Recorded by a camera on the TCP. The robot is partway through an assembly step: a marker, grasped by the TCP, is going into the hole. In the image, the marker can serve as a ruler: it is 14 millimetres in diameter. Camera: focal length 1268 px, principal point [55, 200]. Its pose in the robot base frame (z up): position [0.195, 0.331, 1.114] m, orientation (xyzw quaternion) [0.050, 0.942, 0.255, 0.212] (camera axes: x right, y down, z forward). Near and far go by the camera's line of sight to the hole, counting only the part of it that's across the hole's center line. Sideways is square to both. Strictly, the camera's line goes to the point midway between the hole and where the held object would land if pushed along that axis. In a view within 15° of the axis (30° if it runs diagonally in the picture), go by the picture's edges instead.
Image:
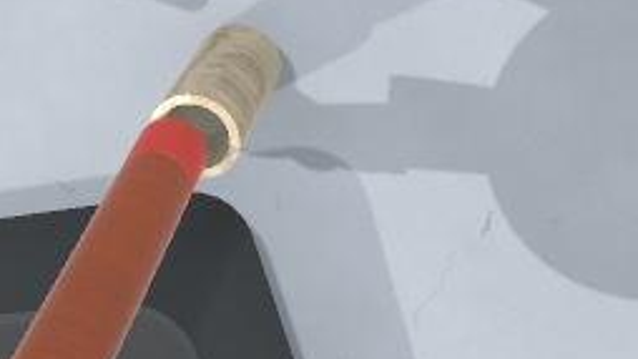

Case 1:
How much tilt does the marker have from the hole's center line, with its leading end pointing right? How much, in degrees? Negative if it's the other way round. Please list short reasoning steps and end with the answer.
Leading end at [173, 148]
50 mm back along its center line: [97, 294]
If it were straight, that would be at [81, 291]
The difference has a component of 15.1 px right
At about 6.13 px/mm, that's 15.1 / 6.13 = 2.5 mm
Its tail end leans asin(2.5 / 50) = 3° that way, so its leading end points left
Answer: -3
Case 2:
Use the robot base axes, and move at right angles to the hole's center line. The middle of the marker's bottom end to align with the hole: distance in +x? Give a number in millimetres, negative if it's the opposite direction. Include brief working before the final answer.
Move right ≈ 2.2 mm, along [-0.80, 0.60, 0.00]
Move away from the camera ≈ -3.4 mm, along [0.60, 0.80, 0.00]
x: 2.2 × -0.8 + -3.4 × 0.6 = -3.8 mm
Answer: -3.8
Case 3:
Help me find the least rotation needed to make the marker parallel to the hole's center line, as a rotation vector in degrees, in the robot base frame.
[0, 3, 0]
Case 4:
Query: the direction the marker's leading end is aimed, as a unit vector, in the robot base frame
[0.06, -0.01, -1.00]
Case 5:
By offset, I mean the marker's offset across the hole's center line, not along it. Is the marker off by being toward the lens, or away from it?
Away from the lens, 3.4 mm.
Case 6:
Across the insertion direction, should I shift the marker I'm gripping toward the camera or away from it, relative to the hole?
I should shift it toward the camera.
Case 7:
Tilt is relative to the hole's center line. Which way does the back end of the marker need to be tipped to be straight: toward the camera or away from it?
The back end needs to be tipped away from the camera.
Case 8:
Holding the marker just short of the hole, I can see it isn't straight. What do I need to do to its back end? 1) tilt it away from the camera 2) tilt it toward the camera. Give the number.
1
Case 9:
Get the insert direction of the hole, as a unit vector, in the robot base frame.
[0.00, 0.00, -1.00]
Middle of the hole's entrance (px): [193, 137]
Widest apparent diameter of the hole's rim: 74 px
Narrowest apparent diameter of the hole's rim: 62 px
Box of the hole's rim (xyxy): [158, 103, 229, 169]
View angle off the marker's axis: 32 degrees
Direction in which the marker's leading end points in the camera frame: [0.32, -0.51, 0.80]
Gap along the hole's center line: 1.9 mm
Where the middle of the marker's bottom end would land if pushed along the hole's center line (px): [176, 143]
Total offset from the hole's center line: 4.1 mm
